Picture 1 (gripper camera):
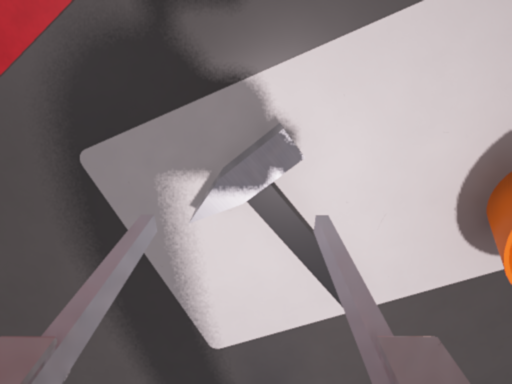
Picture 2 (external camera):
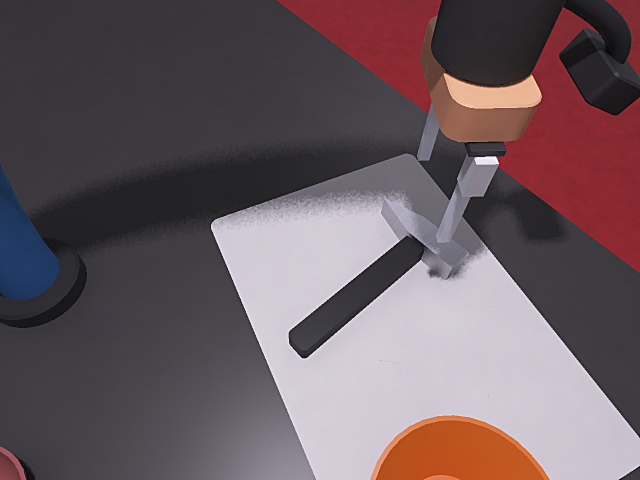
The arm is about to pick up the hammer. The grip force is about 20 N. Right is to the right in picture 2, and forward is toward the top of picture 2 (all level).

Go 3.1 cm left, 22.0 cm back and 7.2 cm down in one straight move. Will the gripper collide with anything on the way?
Yes.
